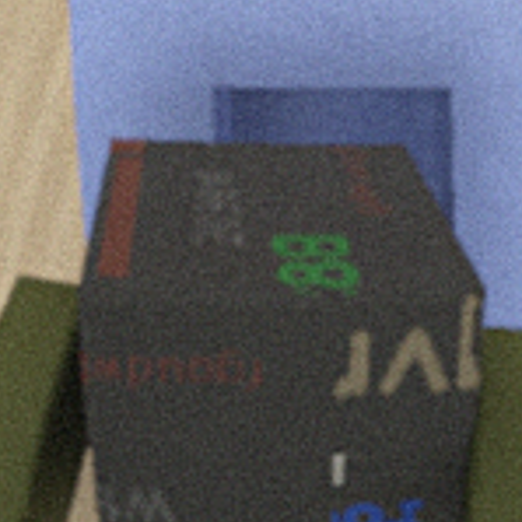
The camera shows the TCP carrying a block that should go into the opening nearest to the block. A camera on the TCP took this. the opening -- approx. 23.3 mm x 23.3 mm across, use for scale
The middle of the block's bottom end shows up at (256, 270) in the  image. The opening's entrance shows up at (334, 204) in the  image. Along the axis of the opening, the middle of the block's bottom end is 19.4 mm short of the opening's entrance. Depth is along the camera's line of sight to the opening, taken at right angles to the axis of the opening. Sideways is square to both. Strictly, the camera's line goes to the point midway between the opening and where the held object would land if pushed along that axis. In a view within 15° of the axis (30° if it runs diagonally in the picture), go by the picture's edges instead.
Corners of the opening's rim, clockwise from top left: (210, 86), (452, 87), (457, 315), (225, 309)
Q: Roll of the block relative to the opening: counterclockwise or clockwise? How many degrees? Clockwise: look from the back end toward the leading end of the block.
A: Clockwise, 5 degrees
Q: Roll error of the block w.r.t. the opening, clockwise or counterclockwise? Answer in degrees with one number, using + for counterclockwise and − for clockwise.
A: -5
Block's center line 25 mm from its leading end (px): (284, 457)
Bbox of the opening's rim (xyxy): [210, 86, 457, 315]
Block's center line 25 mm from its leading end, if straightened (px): (164, 415)
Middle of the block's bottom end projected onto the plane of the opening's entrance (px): (300, 201)
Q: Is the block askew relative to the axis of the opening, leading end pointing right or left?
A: Left
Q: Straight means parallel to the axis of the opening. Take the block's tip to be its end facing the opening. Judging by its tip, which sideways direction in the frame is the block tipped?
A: Left
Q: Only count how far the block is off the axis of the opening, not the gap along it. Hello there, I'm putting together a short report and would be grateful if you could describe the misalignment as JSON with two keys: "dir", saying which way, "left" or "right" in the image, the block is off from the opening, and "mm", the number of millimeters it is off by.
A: {"dir": "left", "mm": 2.9}
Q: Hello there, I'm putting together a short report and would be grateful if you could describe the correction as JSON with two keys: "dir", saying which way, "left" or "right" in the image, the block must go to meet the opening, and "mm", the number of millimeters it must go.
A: {"dir": "right", "mm": 2.9}
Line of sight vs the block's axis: 27 degrees
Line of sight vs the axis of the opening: 19 degrees
